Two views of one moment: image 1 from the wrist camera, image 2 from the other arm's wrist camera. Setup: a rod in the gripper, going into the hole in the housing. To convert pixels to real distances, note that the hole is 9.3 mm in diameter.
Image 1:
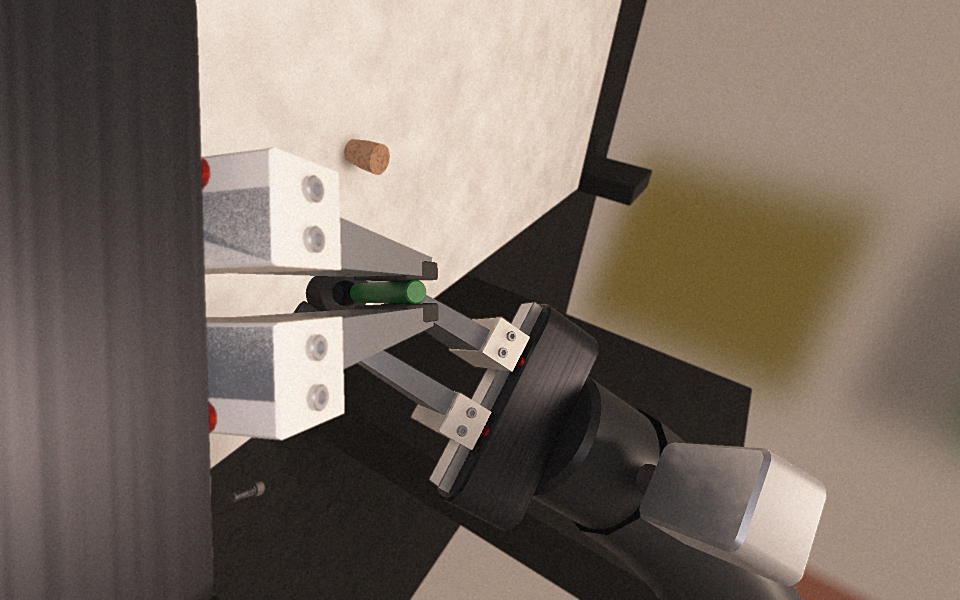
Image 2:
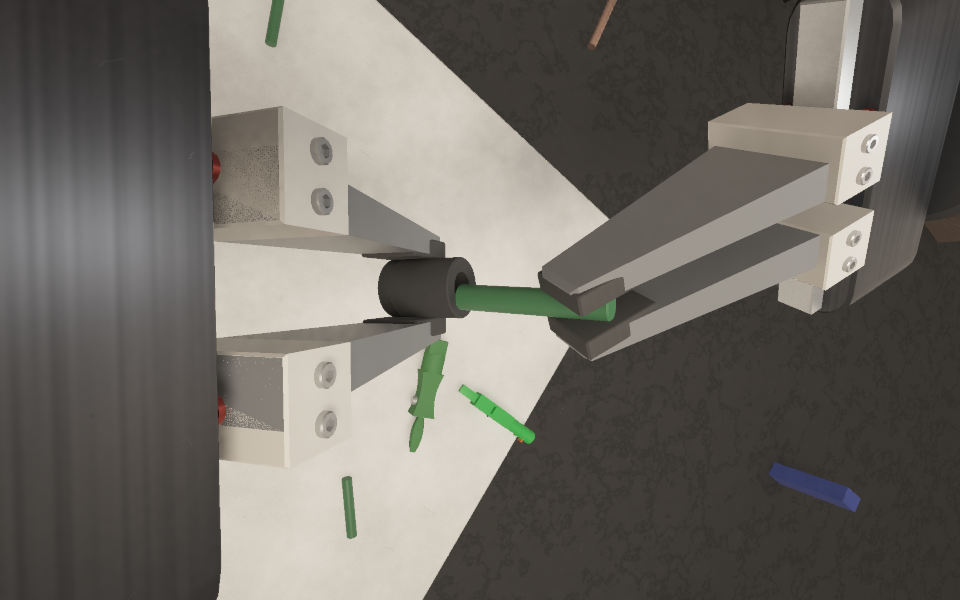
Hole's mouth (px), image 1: [345, 293]
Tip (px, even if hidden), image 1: [359, 293]
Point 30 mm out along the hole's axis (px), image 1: [372, 292]
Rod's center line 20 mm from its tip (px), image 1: [382, 292]
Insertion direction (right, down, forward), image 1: [-0.52, 0.00, 0.85]
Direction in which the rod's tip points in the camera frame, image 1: [-0.60, 0.00, 0.80]
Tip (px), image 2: [461, 296]
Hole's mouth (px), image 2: [462, 287]
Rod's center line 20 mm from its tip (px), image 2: [524, 300]
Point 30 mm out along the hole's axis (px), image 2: [562, 286]
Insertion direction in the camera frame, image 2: [-0.90, 0.00, 0.44]
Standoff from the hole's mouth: 1.5 mm
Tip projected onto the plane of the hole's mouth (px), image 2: [456, 296]
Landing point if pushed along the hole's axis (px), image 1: [357, 293]

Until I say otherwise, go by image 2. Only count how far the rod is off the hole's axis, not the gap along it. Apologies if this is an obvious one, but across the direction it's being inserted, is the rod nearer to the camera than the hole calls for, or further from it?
nearer

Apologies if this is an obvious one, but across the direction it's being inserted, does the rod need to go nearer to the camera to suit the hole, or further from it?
further

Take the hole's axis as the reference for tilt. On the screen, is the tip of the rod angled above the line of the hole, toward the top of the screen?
Yes

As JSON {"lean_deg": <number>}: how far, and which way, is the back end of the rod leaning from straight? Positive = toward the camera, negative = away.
{"lean_deg": 4.4}
